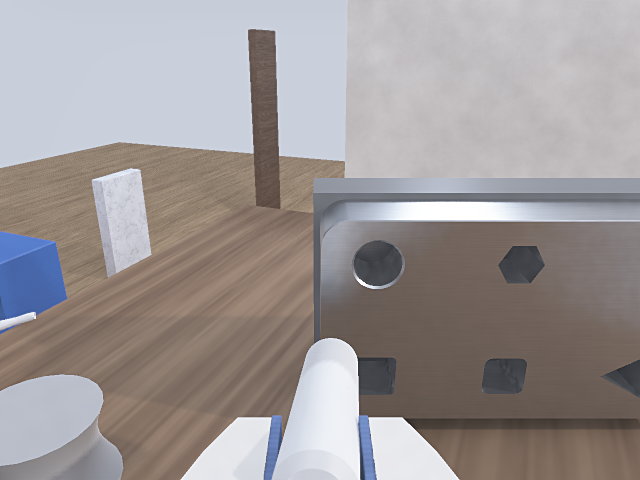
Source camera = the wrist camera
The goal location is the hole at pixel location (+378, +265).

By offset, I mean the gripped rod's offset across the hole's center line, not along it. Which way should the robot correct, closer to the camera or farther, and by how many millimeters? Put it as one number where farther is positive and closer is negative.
-16.8 mm
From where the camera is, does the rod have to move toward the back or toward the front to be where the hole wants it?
front
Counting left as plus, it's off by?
16.9 mm
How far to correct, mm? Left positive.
-16.9 mm
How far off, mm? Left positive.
16.9 mm
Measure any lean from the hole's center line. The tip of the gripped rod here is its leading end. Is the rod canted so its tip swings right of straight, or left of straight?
Right
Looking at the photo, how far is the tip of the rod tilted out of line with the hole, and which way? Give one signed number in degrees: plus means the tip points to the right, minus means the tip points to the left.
2°
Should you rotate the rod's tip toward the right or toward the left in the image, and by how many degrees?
Toward the left, 2°
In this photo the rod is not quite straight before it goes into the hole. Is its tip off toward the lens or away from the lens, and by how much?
Away from the lens, 15°
